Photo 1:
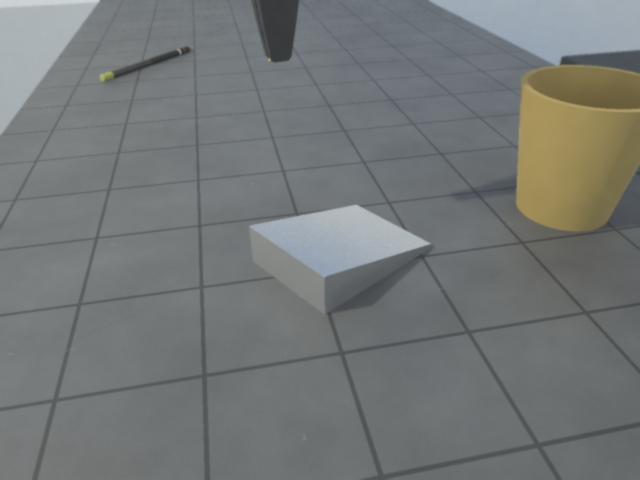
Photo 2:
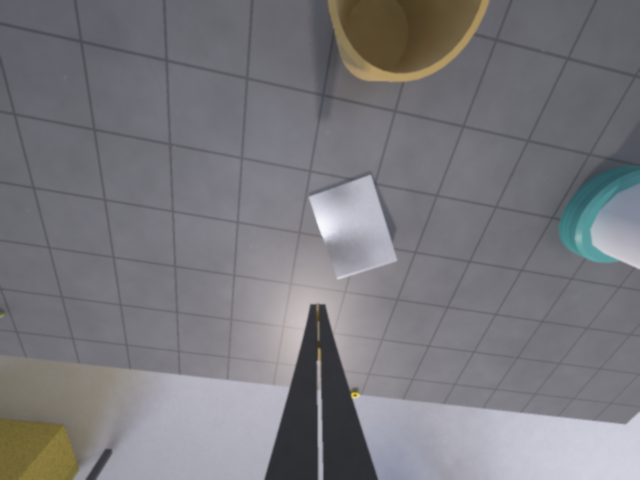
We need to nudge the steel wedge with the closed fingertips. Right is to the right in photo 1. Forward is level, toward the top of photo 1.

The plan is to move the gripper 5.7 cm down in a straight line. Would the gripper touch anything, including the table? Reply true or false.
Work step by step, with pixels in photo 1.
Path of the gripper's tip: [278, 59] to [284, 165]
Height above the table: 10.0 cm to 4.3 cm
Nothing is in the way.
Answer: false
